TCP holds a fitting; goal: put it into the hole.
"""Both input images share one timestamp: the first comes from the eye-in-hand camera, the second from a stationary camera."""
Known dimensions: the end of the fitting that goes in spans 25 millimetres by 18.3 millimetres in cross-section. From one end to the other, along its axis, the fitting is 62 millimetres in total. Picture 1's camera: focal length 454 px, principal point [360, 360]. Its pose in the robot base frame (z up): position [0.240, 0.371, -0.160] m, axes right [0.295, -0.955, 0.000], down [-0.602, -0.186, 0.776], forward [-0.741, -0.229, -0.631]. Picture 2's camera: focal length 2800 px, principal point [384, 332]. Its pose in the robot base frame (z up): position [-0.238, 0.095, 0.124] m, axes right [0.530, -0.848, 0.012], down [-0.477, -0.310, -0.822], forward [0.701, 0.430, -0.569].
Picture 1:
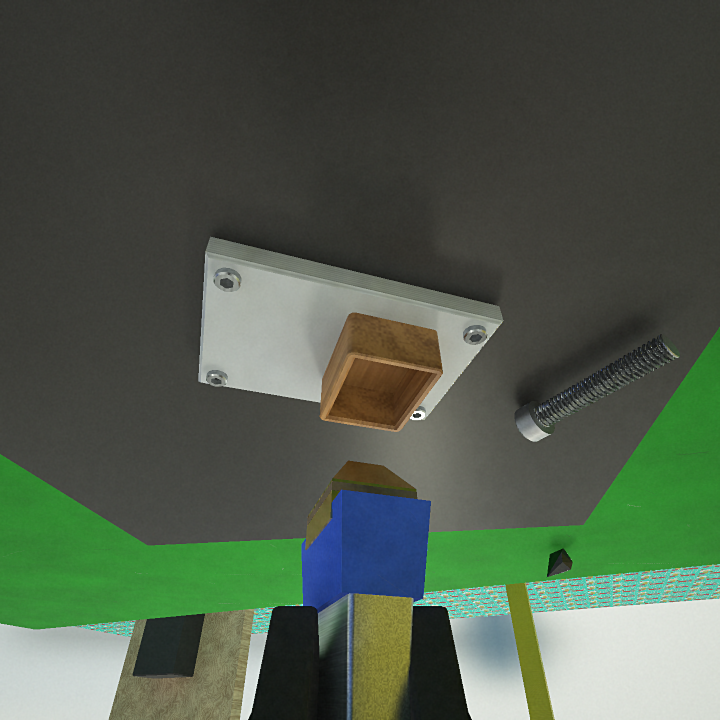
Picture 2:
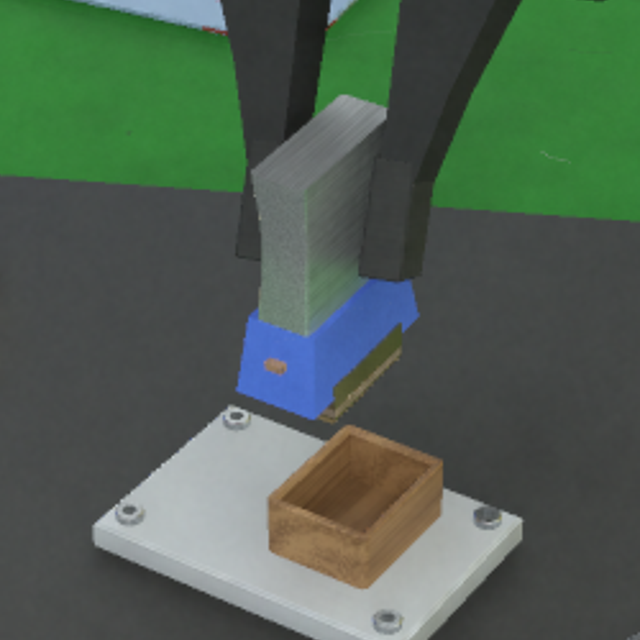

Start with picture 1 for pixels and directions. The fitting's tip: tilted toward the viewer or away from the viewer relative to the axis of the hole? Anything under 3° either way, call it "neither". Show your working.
Tip at [358, 472]
30 mm back along its center line: [356, 616]
If it were straight, that would be at [358, 615]
The difference has a component of 1.1 px away from the viewer
At about 0.99 px/mm, that's 1.1 / 0.99 = 1.1 mm
Its rear end leans asin(1.1 / 30) = 2° that way, so its tip points toward the viewer
Answer: neither
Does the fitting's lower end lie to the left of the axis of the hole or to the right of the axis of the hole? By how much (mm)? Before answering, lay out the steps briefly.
Tip at [358, 472], hole at [377, 397]
Gap along the axis ≈ 20.1 mm
Pushed straight in, it lands at [358, 402]
Its miss has a component of 18.5 px to the left
Scale that way ≈ 3.79 px/mm
Offset = 18.5 / 3.79 = 4.9 mm
Answer: Left, 4.9 mm
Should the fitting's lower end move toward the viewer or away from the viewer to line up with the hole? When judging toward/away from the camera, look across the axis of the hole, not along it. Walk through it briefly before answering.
Picture 1: tip at [358, 472], hole at [377, 397]
Picture 2: tip at [330, 402], hole at [356, 479]
Let g be the gap along the axis, d the offset away from picture 1's camera, and s the offset to the right in picture 1
s ≈ -4.9 mm
In picture 1 it looks 17.7 mm out along the axis: 0.83 g + 0.56 d + 0.01 s = 17.7
In picture 2 it looks 15.4 mm out along the axis: 0.79 g - 0.59 d - 0.15 s = 15.4
Solving: g = 20.0 mm, d = 2.0 mm
Answer: Toward
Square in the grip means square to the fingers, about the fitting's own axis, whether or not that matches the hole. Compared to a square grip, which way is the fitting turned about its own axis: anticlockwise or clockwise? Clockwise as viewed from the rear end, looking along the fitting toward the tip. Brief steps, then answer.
Across its tip, its midline runs from [341, 470] to [375, 474]
Square in the fingers, that would run from [341, 472] to [376, 472]
So it's rolled about 17° clockwise
Answer: Clockwise
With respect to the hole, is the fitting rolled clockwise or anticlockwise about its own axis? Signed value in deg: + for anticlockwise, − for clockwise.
0
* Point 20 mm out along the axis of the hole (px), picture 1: [379, 468]
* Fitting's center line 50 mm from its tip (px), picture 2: [324, 195]
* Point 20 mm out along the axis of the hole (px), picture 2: [357, 400]
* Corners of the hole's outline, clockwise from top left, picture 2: [279, 496], [350, 430], [431, 462], [362, 530]
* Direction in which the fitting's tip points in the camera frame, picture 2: [0.01, 0.80, 0.60]
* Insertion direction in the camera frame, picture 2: [-0.01, 0.82, 0.57]
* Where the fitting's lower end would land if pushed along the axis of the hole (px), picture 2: [330, 481]
